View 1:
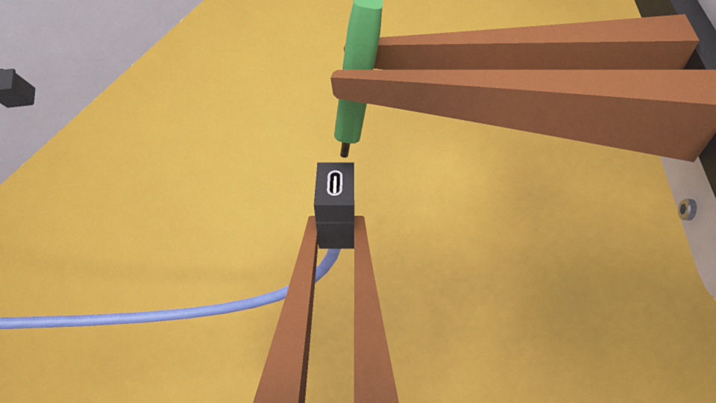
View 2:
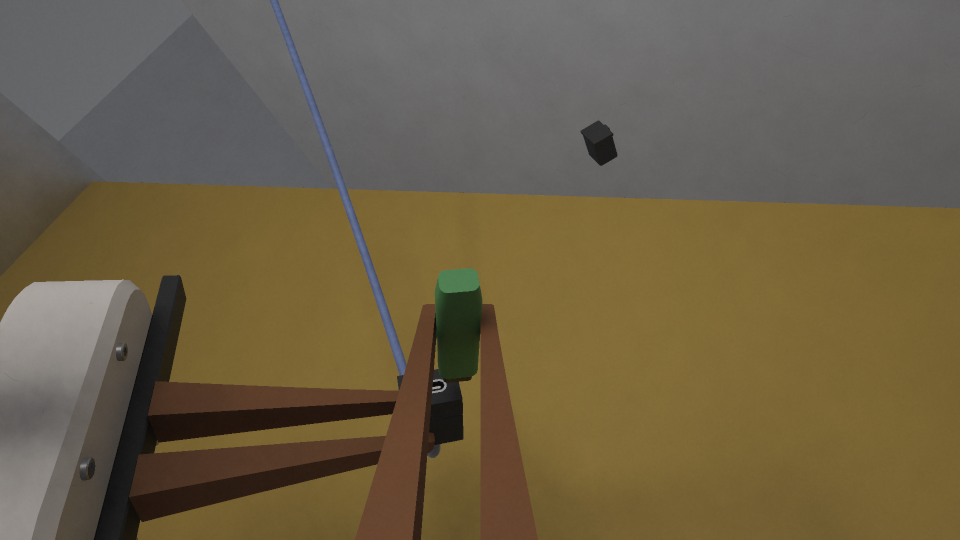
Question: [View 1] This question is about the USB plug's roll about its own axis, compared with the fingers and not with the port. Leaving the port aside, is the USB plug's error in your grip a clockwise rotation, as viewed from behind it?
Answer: No

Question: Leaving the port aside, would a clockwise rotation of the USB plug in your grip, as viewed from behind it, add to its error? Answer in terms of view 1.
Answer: No

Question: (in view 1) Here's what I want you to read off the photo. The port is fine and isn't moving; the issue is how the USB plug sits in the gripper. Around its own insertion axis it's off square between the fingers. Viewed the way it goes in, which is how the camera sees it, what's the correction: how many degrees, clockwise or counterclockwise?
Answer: 7.7 degrees clockwise

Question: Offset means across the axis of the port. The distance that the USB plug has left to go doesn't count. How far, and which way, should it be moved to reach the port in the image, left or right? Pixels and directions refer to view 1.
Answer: 3.5 mm left

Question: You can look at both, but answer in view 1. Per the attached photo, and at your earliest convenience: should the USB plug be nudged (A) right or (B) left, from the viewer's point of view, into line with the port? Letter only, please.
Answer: B

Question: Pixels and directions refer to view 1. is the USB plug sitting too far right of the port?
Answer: yes

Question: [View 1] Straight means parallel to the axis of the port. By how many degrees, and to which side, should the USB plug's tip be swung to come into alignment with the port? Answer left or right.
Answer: 7.7 degrees, right

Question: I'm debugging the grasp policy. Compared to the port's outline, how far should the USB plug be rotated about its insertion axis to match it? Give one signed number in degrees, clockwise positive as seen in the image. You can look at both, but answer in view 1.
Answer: -4.6°

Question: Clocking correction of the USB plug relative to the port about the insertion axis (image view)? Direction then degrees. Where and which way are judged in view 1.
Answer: CCW 4.6 deg

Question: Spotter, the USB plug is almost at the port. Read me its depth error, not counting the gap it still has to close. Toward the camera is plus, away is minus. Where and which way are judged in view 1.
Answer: -7.8 mm
